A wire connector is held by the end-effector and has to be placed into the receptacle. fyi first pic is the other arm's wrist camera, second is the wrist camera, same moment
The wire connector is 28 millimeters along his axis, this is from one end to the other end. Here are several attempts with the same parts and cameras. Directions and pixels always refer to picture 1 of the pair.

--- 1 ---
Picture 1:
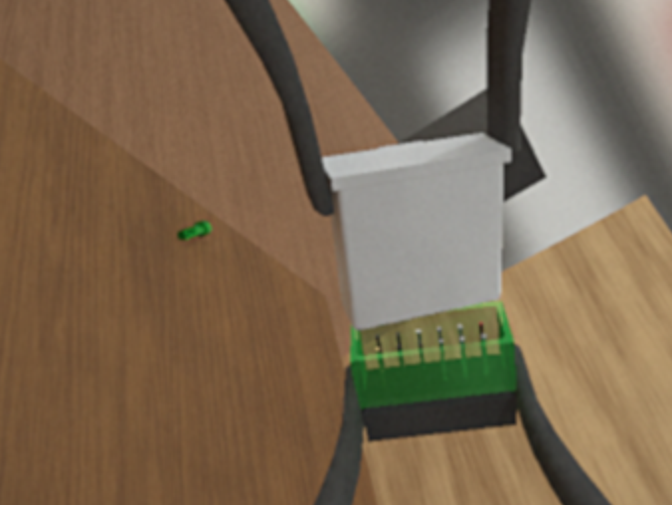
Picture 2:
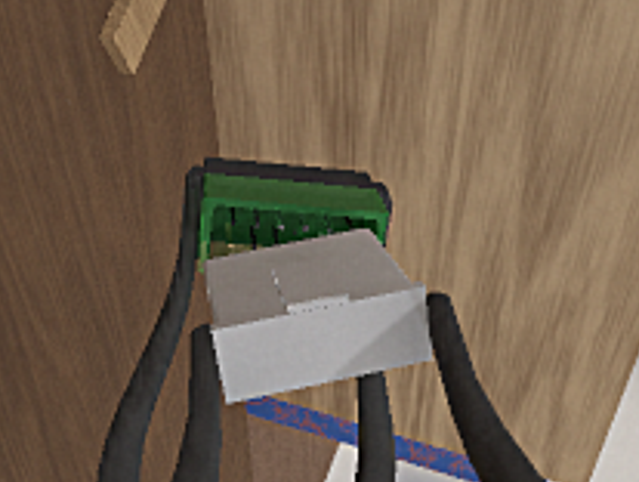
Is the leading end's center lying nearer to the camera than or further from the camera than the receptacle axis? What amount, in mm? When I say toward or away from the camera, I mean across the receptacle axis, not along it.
Nearer, 2.1 mm
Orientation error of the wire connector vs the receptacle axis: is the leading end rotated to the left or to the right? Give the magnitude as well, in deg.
Left, 4 degrees
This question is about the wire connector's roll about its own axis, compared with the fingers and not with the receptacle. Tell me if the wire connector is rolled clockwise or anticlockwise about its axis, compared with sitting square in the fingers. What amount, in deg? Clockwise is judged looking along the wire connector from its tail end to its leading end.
Anticlockwise, 1 degree
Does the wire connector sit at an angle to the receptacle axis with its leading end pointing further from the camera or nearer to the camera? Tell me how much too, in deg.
Nearer, 4 degrees
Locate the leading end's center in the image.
(420, 301)
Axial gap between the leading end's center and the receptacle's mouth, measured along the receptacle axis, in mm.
8.4 mm

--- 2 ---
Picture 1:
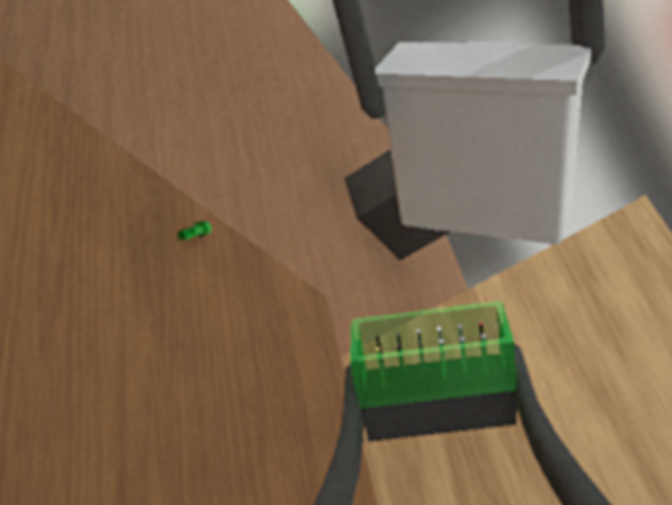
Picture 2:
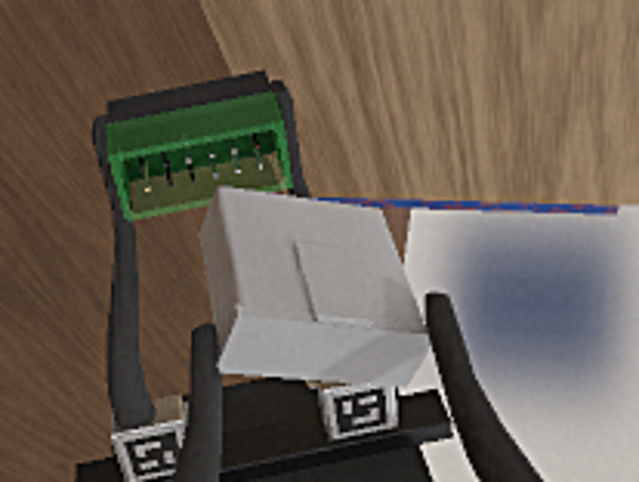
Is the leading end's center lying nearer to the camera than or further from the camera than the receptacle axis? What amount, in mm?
Further, 1.5 mm
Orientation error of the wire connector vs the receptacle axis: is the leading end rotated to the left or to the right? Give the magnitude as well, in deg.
0 degrees
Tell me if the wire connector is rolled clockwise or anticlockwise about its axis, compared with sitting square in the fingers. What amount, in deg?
Clockwise, 26 degrees
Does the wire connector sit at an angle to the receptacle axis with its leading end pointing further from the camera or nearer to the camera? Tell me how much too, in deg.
Further, 9 degrees
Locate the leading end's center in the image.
(485, 217)
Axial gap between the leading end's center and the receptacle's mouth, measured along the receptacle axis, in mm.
22.6 mm

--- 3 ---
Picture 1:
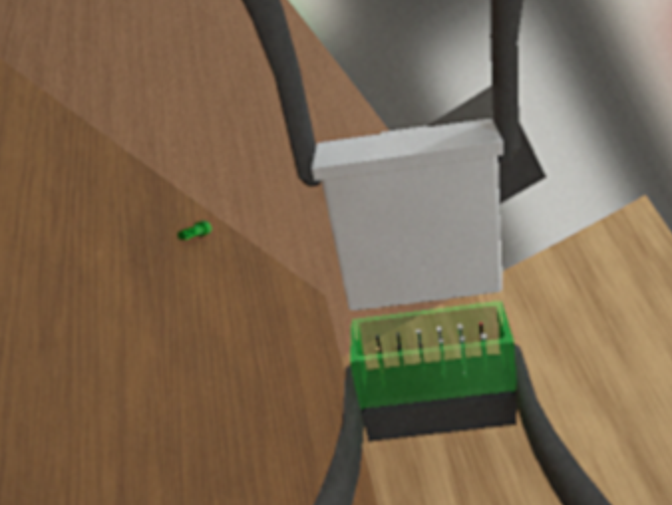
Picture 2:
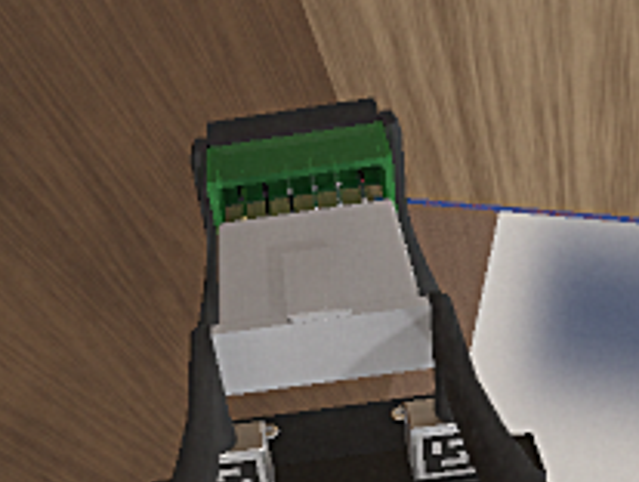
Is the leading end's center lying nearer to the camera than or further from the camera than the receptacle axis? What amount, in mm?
0.0 mm
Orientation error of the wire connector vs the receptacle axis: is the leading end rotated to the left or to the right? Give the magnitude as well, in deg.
0 degrees
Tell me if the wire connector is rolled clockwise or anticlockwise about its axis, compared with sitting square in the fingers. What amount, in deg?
0 degrees
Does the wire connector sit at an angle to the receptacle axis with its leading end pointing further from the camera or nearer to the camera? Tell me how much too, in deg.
0 degrees
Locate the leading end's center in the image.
(423, 286)
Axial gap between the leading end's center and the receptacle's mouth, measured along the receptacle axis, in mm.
10.3 mm

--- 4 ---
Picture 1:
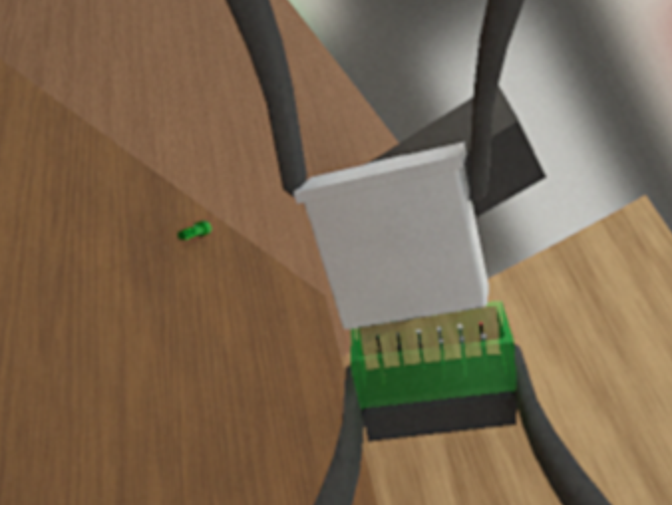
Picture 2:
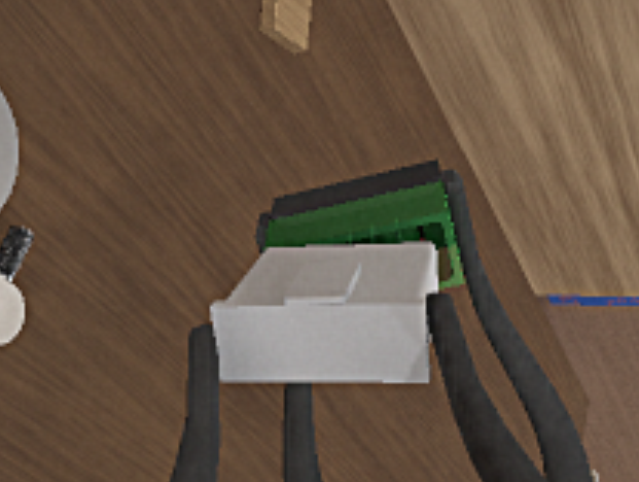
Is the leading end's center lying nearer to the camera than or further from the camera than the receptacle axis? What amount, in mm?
Further, 1.7 mm
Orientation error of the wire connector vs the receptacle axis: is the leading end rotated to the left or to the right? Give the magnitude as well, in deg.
Right, 6 degrees
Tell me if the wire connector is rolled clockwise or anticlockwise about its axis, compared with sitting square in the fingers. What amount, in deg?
Clockwise, 2 degrees
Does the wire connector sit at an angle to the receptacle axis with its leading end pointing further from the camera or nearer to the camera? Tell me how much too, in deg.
Nearer, 11 degrees
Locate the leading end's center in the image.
(416, 307)
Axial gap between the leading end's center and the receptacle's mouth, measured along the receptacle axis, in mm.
4.7 mm
